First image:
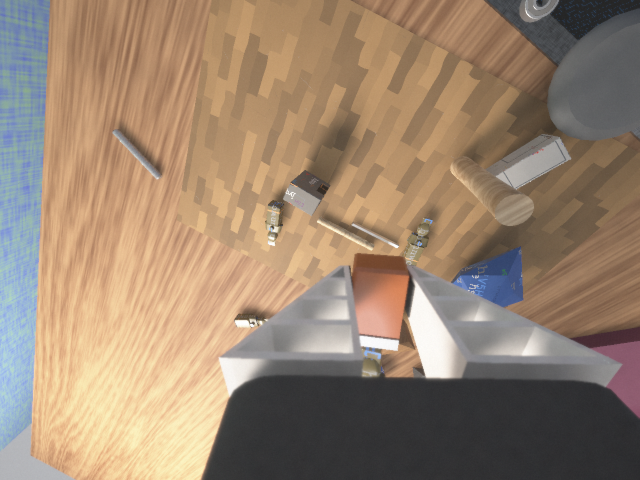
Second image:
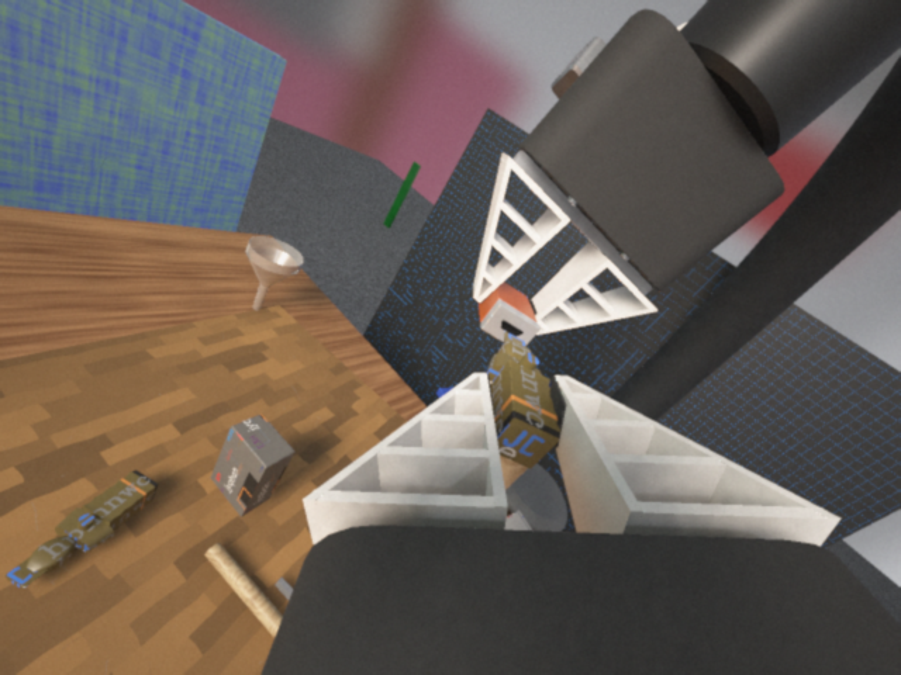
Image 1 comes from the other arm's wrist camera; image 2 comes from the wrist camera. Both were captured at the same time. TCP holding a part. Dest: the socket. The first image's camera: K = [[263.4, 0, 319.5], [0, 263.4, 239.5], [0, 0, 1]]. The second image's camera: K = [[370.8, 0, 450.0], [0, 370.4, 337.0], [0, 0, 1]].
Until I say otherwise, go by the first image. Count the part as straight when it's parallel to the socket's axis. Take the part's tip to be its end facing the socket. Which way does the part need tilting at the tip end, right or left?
Left

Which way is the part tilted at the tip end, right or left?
Right

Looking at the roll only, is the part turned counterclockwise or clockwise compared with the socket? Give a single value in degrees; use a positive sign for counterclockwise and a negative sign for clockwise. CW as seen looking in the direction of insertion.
5.1

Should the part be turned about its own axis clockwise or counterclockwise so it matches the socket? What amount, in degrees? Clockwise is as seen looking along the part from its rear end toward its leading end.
Clockwise, 5.1 degrees
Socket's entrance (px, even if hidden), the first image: (372, 336)
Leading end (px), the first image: (371, 348)
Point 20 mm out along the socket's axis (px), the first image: (369, 365)
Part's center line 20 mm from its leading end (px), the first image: (367, 373)
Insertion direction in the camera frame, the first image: [-0.01, -0.90, -0.43]
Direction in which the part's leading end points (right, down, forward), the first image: [0.00, -0.86, -0.51]
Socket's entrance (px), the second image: (510, 329)
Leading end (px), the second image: (513, 338)
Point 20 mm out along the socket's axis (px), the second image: (517, 351)
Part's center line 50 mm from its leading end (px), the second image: (520, 422)
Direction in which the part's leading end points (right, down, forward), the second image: [0.10, -0.50, 0.86]
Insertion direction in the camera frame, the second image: [0.03, -0.46, 0.89]
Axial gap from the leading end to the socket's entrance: 8.5 mm
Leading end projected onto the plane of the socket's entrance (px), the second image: (510, 329)
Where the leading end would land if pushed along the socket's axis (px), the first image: (372, 335)
